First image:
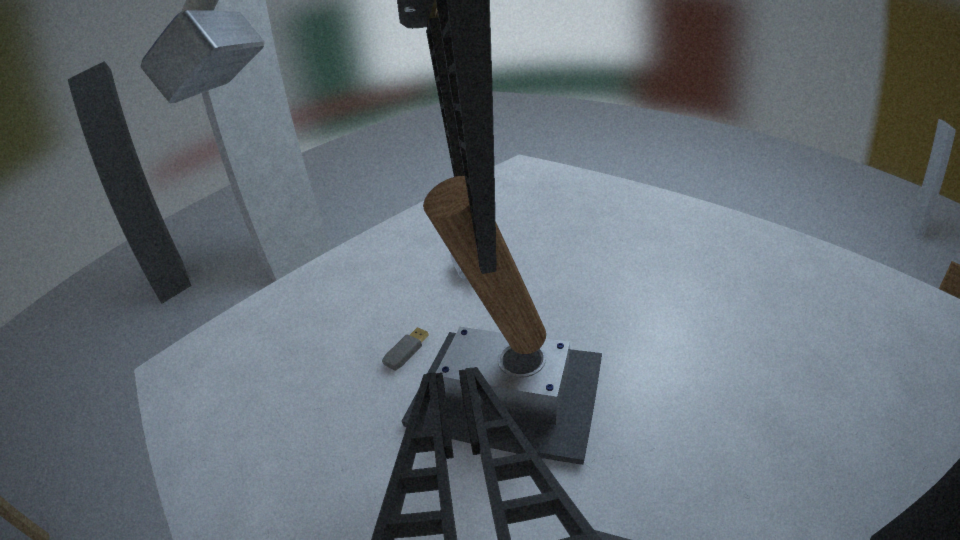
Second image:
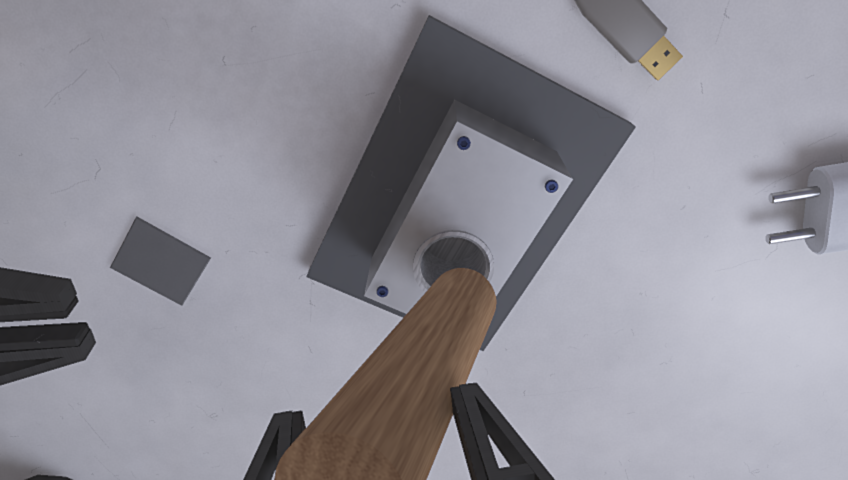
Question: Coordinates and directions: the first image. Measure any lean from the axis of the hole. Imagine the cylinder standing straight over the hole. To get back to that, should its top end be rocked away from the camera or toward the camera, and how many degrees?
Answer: Away from the camera, 15.8 degrees.

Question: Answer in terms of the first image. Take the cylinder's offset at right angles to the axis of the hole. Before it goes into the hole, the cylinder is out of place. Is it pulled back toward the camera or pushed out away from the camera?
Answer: Pushed out

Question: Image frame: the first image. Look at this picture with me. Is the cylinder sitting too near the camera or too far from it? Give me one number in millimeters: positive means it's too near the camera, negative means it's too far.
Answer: -4.0 mm

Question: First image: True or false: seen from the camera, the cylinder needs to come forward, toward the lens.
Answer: True

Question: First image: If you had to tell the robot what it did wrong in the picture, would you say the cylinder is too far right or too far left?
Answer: I'd say it's too far right.

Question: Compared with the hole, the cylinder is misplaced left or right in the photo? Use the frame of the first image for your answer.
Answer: Right

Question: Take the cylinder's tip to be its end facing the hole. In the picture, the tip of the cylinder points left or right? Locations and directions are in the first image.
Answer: right
